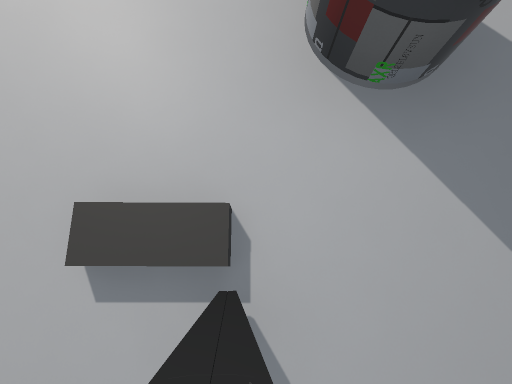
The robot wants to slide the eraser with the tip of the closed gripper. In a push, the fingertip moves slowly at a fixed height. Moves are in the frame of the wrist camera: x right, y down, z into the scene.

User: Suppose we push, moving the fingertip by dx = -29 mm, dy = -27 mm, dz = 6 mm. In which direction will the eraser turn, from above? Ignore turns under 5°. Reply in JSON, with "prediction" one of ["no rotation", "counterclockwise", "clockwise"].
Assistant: {"prediction": "counterclockwise"}

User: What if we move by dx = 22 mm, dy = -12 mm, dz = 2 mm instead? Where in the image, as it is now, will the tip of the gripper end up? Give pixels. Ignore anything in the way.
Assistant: (285, 273)
